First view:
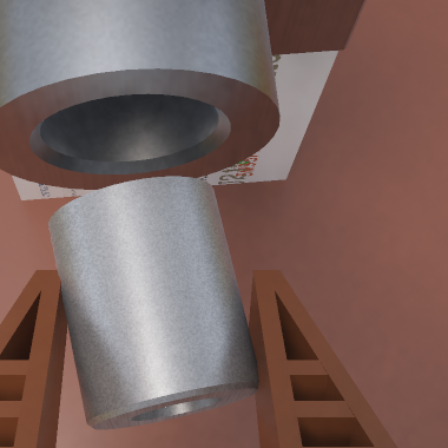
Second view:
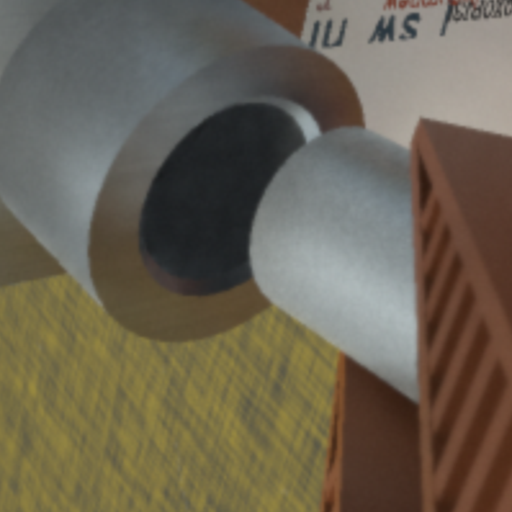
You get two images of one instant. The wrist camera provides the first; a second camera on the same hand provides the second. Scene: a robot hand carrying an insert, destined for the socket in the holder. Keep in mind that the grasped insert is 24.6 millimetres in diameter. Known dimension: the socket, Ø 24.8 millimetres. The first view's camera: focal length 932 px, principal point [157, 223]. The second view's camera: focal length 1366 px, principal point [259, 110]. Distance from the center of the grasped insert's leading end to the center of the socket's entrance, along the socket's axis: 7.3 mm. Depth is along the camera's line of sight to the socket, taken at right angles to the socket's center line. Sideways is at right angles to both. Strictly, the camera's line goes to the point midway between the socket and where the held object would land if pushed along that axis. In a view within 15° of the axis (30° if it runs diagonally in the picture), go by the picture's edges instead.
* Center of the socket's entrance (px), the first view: [130, 138]
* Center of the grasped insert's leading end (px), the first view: [131, 210]
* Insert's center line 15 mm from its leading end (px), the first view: [153, 308]
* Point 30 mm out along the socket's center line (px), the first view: [149, 353]
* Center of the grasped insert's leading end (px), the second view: [329, 220]
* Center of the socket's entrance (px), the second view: [235, 199]
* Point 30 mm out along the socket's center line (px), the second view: [395, 333]
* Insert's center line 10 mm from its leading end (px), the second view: [383, 252]
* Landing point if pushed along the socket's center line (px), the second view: [293, 192]
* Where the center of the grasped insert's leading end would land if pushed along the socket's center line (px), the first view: [127, 163]
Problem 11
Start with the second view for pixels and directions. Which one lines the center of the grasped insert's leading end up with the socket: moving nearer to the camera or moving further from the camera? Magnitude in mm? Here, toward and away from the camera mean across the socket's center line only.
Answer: 8 mm nearer
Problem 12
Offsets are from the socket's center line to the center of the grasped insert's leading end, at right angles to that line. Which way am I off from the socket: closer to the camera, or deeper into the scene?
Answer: Deeper into the scene.
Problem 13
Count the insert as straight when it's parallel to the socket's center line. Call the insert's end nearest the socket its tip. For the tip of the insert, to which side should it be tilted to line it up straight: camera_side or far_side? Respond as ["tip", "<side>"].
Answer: ["tip", "camera_side"]
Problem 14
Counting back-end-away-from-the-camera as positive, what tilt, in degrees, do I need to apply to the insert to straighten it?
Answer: 5 degrees
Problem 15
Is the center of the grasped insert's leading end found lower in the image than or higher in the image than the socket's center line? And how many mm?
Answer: 5 mm higher
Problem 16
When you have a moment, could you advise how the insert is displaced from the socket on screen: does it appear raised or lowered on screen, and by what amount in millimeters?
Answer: Raised, 5 mm
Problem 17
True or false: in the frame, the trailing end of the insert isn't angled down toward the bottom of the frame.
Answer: True
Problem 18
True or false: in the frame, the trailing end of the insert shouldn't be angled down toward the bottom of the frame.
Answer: False
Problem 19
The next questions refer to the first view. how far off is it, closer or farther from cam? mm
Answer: farther, 9 mm
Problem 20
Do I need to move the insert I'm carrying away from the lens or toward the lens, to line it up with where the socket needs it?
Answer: I need to move it toward the lens.
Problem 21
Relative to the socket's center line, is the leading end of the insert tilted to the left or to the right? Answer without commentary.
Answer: Left
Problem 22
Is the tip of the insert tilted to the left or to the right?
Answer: The tip is tilted to the left.
